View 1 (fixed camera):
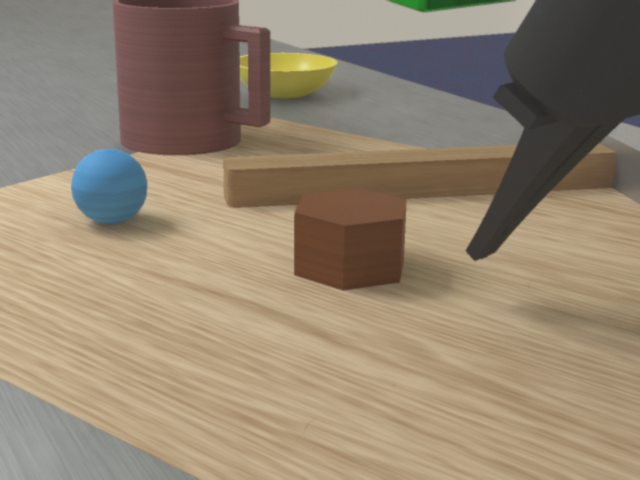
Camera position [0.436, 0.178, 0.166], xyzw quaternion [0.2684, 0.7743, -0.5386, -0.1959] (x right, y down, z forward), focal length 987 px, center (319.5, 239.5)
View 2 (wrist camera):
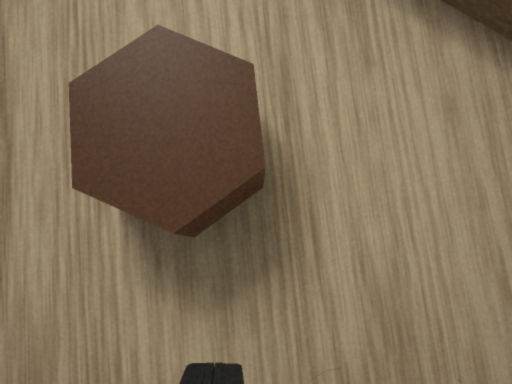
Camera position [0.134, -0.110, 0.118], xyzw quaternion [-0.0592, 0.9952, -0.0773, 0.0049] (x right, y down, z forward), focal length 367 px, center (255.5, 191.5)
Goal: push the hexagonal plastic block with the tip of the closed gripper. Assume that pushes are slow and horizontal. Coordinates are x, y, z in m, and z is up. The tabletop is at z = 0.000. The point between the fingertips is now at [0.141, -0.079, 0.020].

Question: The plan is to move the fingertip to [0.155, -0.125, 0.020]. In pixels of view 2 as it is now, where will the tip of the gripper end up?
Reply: [184, 185]

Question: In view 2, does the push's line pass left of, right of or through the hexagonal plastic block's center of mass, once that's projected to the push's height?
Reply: Through it

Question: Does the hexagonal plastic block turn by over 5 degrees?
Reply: No
